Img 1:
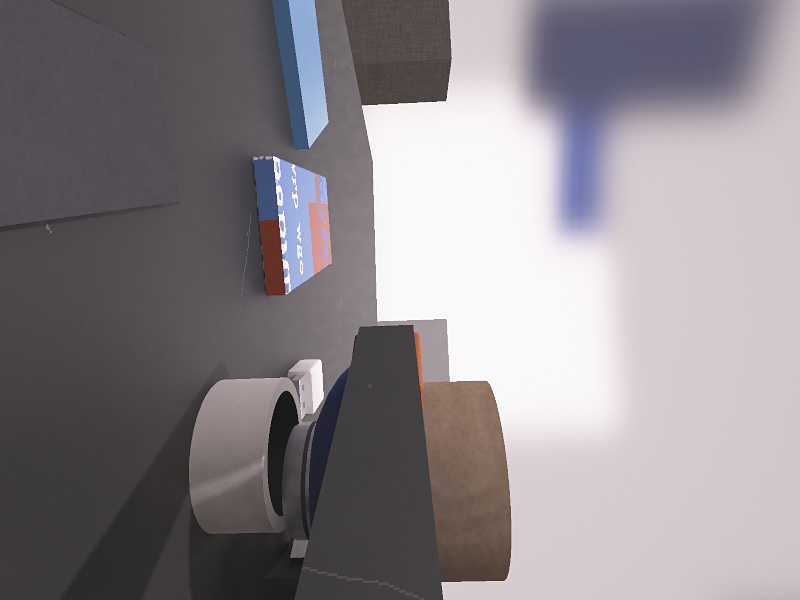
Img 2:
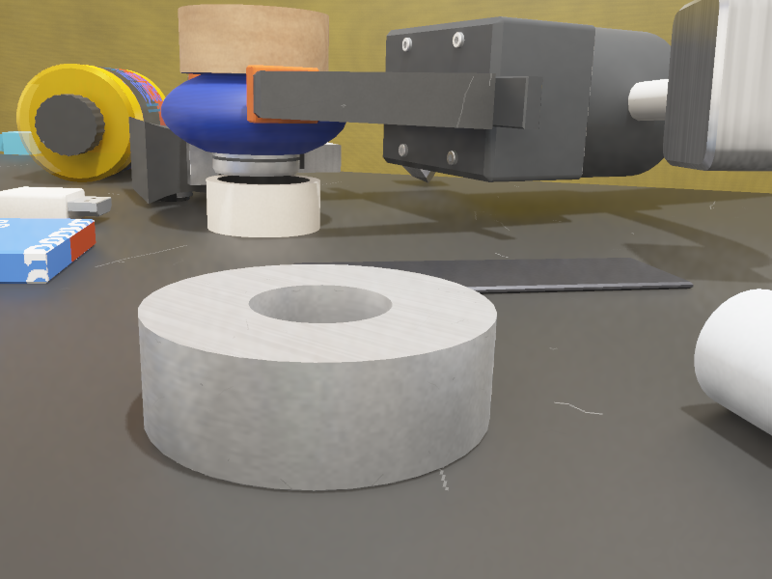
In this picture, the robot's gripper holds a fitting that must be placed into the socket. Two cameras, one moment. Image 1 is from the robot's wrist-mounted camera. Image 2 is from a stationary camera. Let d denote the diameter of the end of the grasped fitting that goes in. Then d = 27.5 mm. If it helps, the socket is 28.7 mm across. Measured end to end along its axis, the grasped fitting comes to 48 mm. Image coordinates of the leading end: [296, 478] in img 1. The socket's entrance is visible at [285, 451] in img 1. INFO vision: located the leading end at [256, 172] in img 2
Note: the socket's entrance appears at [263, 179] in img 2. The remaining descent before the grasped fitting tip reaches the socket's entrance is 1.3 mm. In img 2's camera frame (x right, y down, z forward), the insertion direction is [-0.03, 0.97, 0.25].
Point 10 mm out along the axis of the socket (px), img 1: [327, 449]
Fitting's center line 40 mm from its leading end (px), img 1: [457, 474]
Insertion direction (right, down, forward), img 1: [-1.00, 0.04, 0.03]
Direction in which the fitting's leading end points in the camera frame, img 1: [-1.00, 0.04, 0.03]
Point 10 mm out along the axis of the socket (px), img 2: [263, 146]
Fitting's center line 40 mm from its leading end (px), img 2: [255, 41]
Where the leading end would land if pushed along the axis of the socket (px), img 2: [256, 176]
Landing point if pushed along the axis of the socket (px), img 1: [291, 479]

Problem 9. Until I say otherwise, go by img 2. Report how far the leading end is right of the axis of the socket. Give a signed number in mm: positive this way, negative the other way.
-2.2

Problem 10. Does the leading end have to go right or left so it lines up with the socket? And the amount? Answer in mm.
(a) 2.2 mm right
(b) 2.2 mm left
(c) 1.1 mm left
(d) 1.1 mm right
a

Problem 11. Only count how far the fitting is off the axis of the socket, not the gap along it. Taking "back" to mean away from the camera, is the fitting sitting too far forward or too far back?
too far back

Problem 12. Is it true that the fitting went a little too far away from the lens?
Yes
